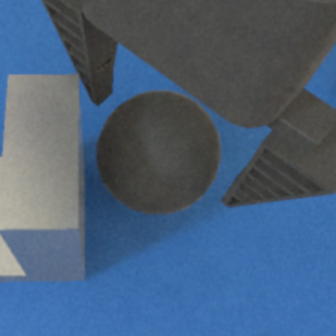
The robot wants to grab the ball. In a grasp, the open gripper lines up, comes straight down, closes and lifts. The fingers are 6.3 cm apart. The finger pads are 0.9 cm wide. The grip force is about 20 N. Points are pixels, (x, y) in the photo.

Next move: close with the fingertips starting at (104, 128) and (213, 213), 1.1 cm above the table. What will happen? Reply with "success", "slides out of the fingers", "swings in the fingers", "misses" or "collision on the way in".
success
